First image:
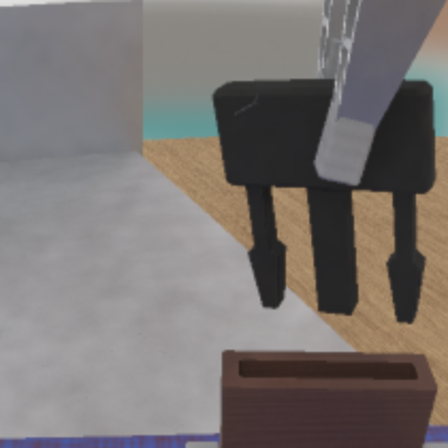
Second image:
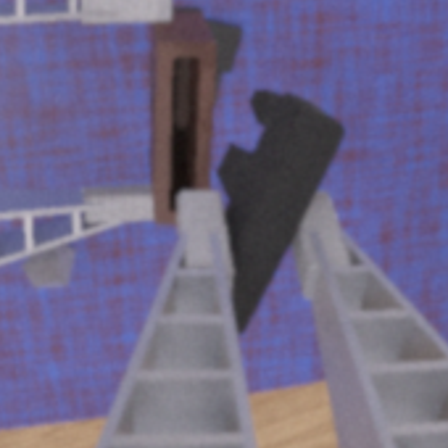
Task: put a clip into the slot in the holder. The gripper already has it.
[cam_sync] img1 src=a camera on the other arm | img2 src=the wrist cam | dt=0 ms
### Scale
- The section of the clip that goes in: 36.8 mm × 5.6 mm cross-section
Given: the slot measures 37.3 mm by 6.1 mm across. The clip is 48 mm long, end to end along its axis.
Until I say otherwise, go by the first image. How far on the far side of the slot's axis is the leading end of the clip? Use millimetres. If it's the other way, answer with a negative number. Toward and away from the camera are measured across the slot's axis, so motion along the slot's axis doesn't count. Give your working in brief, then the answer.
The first image: leading end at [338, 308], slot at [329, 369]
The second image: leading end at [234, 162], slot at [184, 137]
Let g be the gap along the axis, d the offset away from the first image's camera, and s the offset to the right in the first image
s ≈ 0.3 mm
In the first image it looks 13.1 mm out along the axis: 0.82 g + 0.58 d = 13.1
In the second image it looks 9.7 mm across the axis (right is positive): 0.92 d - 0.39 s = 9.7
Solving: g = 8.4 mm, d = 10.7 mm
So: 10.7
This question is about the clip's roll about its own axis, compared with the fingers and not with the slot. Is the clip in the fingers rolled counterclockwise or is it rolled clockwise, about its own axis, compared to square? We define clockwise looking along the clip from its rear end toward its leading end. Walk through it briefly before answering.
Across its leading end, its midline runs from [266, 301] to [415, 317]
Square in the fingers, that would run from [260, 317] to [415, 299]
So it's rolled about 24° clockwise
So: clockwise
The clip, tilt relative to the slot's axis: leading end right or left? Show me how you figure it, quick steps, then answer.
Leading end at [338, 308]
30 mm back along its center line: [328, 175]
If it were straight, that would be at [353, 174]
The difference has a component of 25.6 px left
At about 5.24 px/mm, that's 25.6 / 5.24 = 4.9 mm
Its rear end leans asin(4.9 / 30) = 9° that way, so its leading end points right
So: right
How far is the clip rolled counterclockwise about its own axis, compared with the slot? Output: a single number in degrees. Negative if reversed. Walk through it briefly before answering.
Across its leading end, its midline runs from [266, 301] to [415, 317]
Matched to the slot, that would run from [260, 317] to [415, 299]
So it's rolled about 24° clockwise
So: -24
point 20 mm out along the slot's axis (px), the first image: [339, 284]
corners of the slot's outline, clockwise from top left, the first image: [238, 359], [413, 362], [419, 379], [238, 377]
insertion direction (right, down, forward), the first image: [-0.01, 0.80, 0.60]
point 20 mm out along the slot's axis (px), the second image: [190, 172]
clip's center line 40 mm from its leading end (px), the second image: [264, 214]
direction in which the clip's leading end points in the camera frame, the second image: [-0.02, -0.19, 0.98]
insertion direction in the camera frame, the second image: [-0.01, -0.35, 0.94]
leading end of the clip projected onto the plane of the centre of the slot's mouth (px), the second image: [229, 147]
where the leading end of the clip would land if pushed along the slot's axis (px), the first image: [334, 341]
